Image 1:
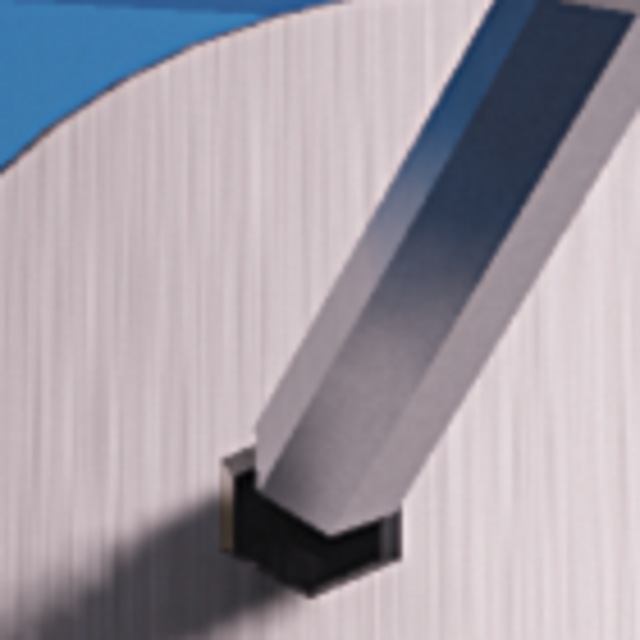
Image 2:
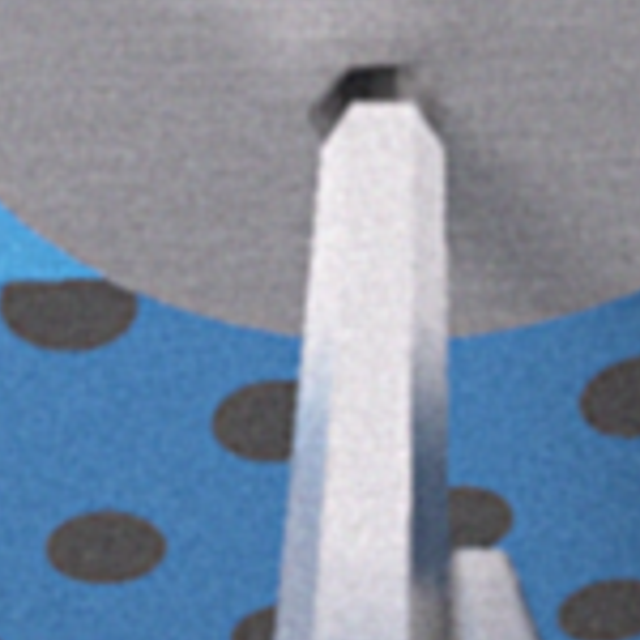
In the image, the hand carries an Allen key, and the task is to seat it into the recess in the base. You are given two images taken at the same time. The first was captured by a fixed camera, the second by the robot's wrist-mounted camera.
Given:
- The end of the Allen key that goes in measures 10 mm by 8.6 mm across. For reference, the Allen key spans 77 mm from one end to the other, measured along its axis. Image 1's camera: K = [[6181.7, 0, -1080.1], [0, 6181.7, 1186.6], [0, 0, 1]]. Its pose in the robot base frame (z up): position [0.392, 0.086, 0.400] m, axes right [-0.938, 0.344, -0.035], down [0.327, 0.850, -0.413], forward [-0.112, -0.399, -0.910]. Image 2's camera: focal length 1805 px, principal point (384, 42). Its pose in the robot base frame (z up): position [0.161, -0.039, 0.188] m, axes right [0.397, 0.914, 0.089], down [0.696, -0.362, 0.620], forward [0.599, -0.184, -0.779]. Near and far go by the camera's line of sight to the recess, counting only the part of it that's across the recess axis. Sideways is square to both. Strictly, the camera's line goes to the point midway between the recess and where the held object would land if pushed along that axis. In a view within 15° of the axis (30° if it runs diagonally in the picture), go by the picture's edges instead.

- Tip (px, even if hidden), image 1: (322, 474)
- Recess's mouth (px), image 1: (310, 509)
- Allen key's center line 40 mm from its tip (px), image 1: (574, 40)
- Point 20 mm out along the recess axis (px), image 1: (368, 332)
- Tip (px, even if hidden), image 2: (383, 146)
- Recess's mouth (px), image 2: (379, 114)
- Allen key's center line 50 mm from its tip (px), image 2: (365, 591)
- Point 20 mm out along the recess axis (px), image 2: (401, 285)
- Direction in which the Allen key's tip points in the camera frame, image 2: [0.02, -0.47, 0.88]
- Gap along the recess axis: 4 mm
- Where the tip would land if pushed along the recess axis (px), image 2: (379, 113)
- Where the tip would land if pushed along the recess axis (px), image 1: (310, 509)
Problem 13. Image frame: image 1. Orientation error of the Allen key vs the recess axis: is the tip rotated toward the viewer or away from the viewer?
Toward
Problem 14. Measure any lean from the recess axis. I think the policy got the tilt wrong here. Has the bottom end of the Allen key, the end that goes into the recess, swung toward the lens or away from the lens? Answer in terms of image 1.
toward
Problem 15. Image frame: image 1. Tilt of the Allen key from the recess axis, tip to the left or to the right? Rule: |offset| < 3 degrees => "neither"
Left
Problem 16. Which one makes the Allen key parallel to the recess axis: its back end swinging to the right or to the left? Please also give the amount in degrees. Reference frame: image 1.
Left, 8 degrees
